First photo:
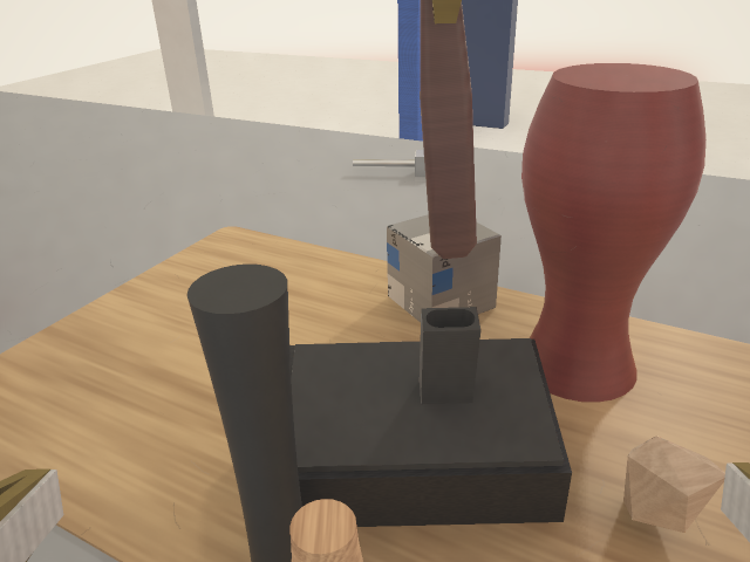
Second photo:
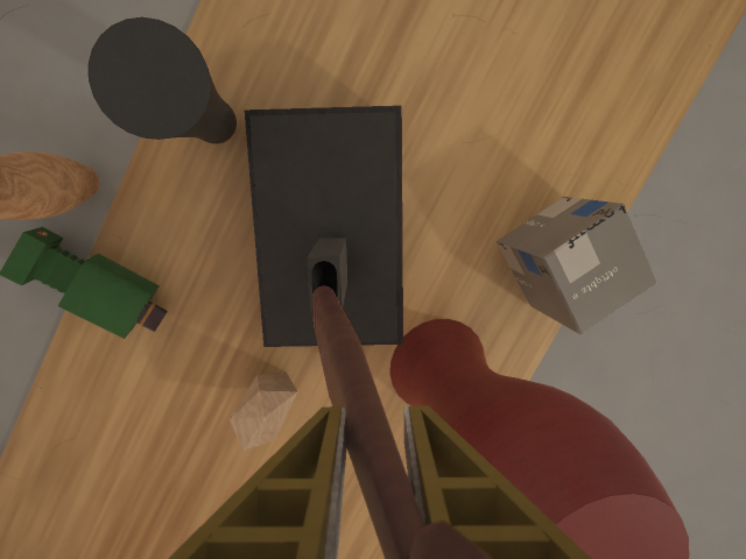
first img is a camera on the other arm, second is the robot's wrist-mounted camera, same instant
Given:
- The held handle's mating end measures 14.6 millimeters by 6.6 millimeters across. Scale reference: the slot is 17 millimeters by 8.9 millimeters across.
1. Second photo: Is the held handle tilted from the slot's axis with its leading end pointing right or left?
left
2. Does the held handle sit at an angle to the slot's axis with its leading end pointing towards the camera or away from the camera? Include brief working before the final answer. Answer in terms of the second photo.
Leading end at (323, 307)
50 mm back along its center line: (343, 366)
If it were straight, that would be at (296, 389)
The difference has a component of 33.8 px towards the camera
At about 4.81 px/mm, that's 33.8 / 4.81 = 7.0 mm
Its back end leans asin(7.0 / 50) = 8° that way, so its leading end points away from the camera
Final answer: away
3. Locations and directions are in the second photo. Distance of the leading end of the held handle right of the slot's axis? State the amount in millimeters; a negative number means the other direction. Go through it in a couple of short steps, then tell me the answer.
Leading end at (323, 307), slot at (324, 284)
Gap along the axis ≈ 26.1 mm
Pushed straight in, it lands at (330, 284)
Its miss has a component of 5.8 px right
Scale that way ≈ 2.86 px/mm
Offset = 5.8 / 2.86 = 2.0 mm
Final answer: 2.0
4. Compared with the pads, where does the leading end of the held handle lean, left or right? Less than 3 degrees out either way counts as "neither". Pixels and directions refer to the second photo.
left
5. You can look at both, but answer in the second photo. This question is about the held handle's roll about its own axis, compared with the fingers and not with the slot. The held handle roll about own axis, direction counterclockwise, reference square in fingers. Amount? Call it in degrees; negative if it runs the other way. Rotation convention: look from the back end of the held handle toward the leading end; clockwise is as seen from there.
0
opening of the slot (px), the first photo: (450, 318)
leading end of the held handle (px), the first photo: (454, 255)
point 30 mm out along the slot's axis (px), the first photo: (455, 249)
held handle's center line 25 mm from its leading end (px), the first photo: (450, 182)
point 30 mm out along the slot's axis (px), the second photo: (314, 311)
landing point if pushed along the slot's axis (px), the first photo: (450, 313)
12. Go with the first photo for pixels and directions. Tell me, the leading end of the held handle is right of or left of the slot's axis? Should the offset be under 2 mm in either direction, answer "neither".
neither
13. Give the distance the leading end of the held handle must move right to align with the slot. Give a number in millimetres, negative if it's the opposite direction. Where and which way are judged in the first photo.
0.2
